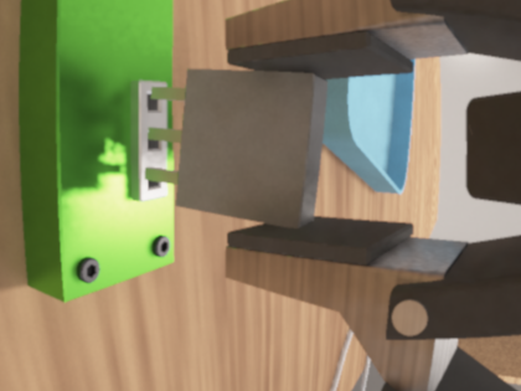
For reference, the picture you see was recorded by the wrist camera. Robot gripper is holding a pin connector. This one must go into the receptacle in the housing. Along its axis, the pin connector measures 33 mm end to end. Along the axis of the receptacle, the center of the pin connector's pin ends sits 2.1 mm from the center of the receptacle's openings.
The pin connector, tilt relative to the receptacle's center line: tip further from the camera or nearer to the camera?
nearer
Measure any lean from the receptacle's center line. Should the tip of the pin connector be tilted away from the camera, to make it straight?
Yes
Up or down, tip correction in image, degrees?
Down 4°
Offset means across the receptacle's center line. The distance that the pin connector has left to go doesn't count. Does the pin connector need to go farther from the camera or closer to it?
Farther from the camera, by 3 mm.
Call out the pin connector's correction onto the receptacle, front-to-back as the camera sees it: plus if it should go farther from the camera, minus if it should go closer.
+3 mm
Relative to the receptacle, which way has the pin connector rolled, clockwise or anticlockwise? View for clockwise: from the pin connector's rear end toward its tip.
clockwise
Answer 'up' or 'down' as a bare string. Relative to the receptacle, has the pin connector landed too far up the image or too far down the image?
up
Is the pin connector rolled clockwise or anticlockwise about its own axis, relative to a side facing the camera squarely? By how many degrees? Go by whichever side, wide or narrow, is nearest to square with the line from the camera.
3° anticlockwise
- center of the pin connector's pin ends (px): [151, 133]
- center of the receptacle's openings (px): [154, 140]
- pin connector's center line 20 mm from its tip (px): [243, 143]
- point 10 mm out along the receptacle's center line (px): [193, 142]
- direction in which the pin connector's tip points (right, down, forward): [-0.85, -0.11, 0.51]
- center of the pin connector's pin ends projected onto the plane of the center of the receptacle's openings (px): [143, 132]
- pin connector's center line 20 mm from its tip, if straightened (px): [237, 136]
